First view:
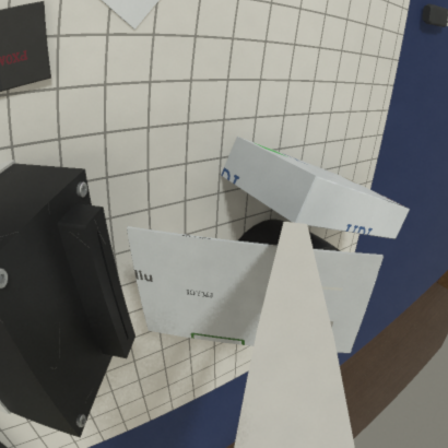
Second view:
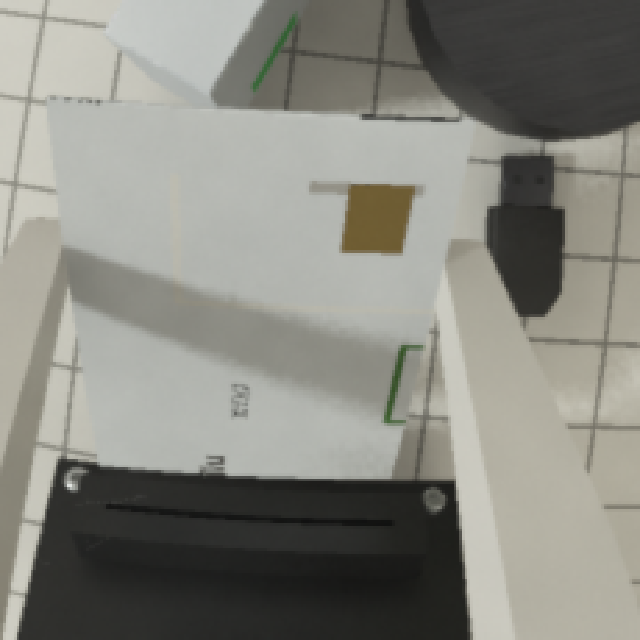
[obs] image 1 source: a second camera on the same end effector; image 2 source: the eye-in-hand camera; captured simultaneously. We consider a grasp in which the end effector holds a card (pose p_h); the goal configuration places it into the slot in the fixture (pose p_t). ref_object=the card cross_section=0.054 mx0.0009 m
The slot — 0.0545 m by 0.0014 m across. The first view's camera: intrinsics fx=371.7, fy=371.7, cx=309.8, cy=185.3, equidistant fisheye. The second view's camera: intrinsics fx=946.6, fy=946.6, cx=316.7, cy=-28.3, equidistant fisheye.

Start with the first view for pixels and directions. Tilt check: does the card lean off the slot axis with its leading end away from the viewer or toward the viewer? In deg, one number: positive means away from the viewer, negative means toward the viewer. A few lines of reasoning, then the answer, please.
If it were straight, the card would be seen about 69° from end-on
It's seen about 70° from end-on
Its back end leans 70 - 69 = 1° away from the viewer, so its leading end points toward the viewer
So: -1

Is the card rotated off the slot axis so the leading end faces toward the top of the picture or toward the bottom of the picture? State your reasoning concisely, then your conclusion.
Leading end at (137, 285)
50 mm back along its center line: (268, 303)
If it were straight, that would be at (268, 299)
The difference has a component of 3.6 px toward the bottom of the picture
At about 2.72 px/mm, that's 3.6 / 2.72 = 1.3 mm
Its back end leans asin(1.3 / 50) = 1° that way, so its leading end points toward the top of the picture
So: up

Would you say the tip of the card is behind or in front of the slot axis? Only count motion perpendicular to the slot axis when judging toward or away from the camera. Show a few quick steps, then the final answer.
The first view: leading end at (137, 285), slot at (113, 291)
The second view: leading end at (244, 474), slot at (248, 518)
Let g be the gap along the axis, d the offset away from the first view's camera, and s the offset downward in the first view
s ≈ -4.1 mm
In the first view it looks 9.0 mm out along the axis: 0.91 g + 0.42 d + 0.01 s = 9.0
In the second view it looks -0.5 mm across the axis (right is positive): 0.77 d + 0.64 s = -0.5
Solving: g = 8.7 mm, d = 2.8 mm
So: behind

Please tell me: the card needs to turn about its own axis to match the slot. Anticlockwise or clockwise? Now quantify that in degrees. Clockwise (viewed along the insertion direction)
clockwise, 2°
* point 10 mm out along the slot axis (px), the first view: (137, 295)
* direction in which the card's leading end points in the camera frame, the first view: [-0.99, -0.11, -0.08]
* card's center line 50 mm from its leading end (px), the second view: (251, 303)
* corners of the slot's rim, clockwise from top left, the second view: (111, 503), (388, 519), (388, 525), (110, 509)
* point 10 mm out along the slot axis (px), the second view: (247, 492)
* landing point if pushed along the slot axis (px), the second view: (245, 496)
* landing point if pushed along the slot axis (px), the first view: (117, 281)

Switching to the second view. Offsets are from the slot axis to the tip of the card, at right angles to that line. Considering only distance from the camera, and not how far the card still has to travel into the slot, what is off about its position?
It is too far from the camera

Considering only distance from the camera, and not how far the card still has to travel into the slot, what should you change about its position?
Move it closer to the camera

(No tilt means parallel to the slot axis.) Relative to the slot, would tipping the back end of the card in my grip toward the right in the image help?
No

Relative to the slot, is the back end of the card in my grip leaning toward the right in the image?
Yes

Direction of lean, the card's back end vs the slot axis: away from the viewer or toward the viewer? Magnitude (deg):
0°
